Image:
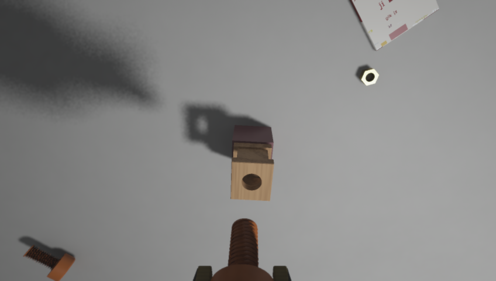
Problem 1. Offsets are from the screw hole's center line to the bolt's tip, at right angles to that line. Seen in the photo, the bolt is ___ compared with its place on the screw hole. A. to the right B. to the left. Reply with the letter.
B

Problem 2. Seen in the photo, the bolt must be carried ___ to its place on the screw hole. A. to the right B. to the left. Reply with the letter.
A

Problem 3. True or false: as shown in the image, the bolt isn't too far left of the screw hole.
False

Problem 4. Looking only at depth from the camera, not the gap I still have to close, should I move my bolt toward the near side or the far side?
Toward the far side.

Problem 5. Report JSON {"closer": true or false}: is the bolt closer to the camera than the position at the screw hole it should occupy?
{"closer": true}
